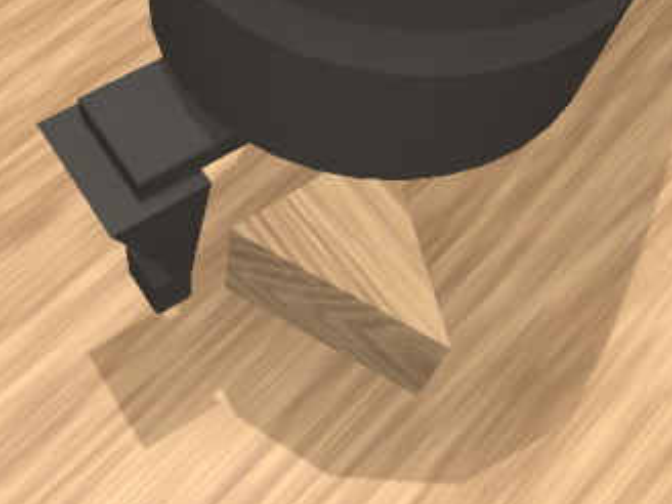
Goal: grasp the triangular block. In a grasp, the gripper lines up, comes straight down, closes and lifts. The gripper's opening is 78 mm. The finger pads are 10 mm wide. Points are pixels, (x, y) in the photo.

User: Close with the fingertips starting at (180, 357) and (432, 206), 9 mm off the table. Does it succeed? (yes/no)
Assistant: yes
